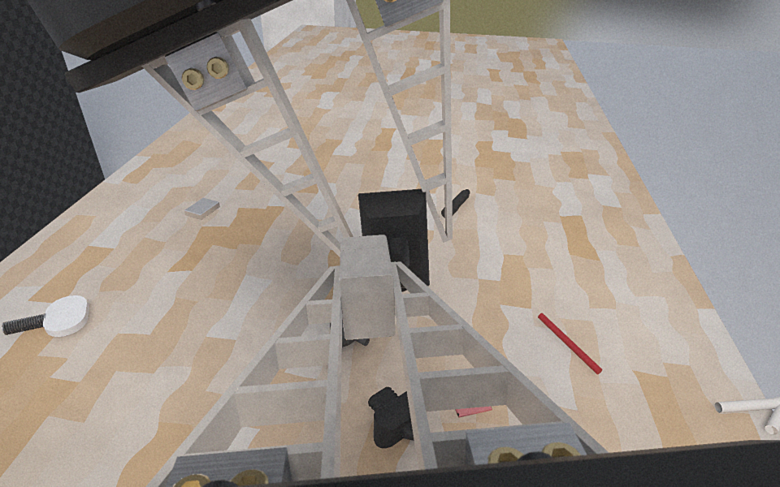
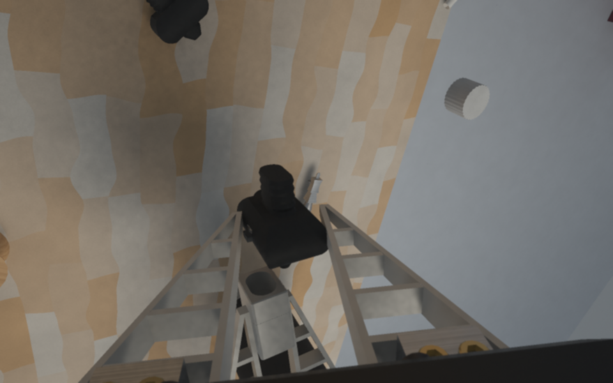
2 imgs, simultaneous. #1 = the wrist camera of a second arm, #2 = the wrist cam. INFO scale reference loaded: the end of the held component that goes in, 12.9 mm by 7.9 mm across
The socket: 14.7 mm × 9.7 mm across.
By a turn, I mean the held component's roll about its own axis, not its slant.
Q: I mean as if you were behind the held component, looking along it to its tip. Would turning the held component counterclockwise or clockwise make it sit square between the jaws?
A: clockwise
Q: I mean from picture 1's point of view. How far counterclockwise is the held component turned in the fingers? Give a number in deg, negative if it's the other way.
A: -18
